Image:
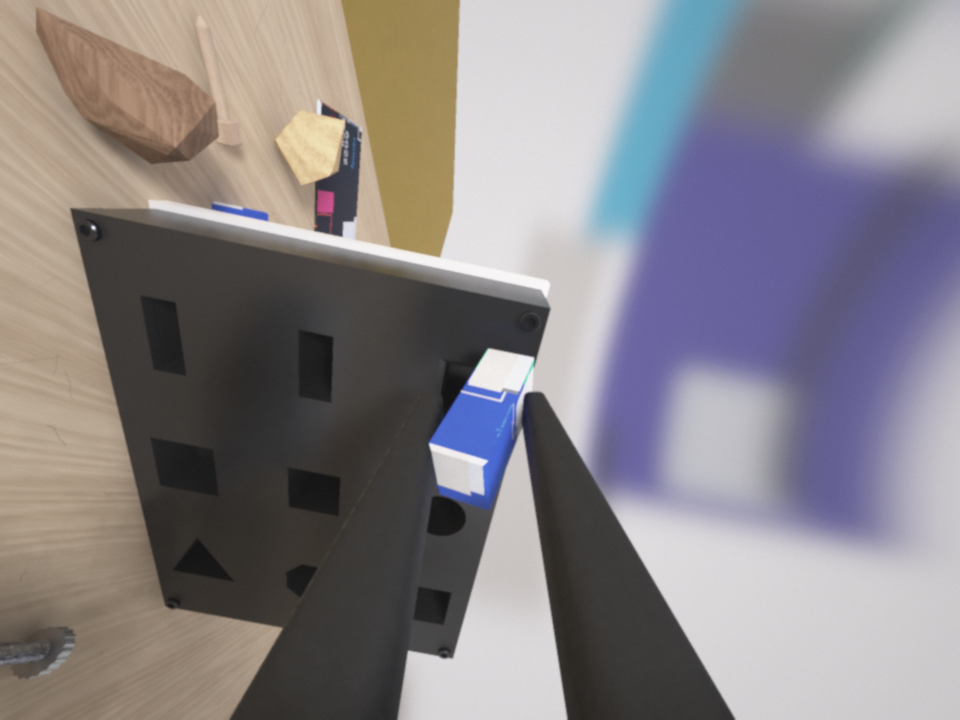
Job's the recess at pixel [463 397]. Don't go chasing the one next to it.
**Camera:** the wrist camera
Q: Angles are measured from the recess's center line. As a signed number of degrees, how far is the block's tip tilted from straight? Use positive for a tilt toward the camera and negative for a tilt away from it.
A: +17°
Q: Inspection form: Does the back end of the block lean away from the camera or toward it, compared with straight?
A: The back end leans 17° away from the camera.
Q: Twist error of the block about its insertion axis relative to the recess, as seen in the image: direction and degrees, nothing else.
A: counterclockwise 10°
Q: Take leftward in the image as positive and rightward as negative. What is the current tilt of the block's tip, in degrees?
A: -17°
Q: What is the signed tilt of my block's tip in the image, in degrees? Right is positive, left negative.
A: 17°
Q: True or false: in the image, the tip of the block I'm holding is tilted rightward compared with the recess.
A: True
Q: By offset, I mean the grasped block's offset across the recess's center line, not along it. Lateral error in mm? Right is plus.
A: 15.5 mm
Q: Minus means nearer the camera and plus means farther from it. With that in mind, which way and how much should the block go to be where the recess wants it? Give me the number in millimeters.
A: +14.0 mm
